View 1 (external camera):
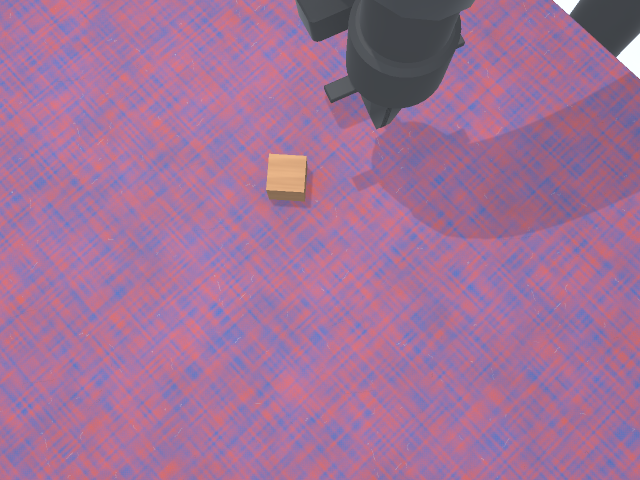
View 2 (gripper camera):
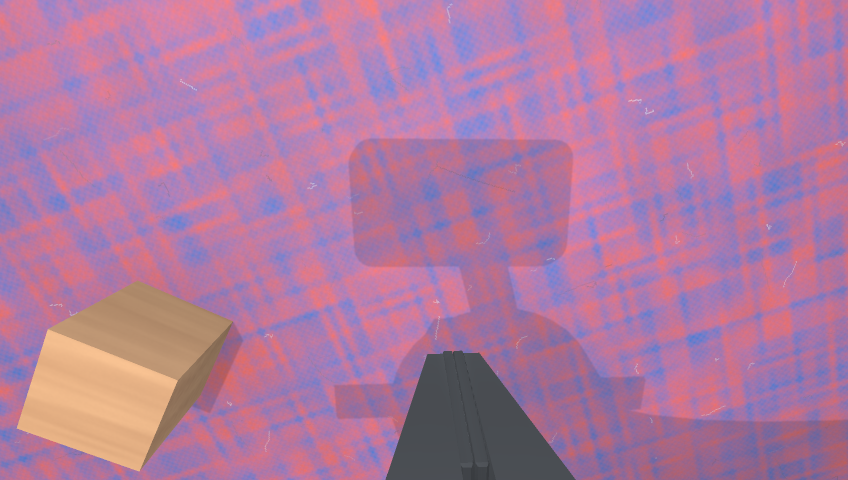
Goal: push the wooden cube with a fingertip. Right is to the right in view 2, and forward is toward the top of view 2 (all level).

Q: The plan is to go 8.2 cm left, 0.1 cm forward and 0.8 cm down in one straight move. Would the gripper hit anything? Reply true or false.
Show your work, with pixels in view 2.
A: Path of the gripper's tip: (452, 368) to (152, 355)
Height above the table: 3.3 cm to 2.5 cm
After 6.4 cm, a finger hits the wooden cube at (177, 380).
Answer: true
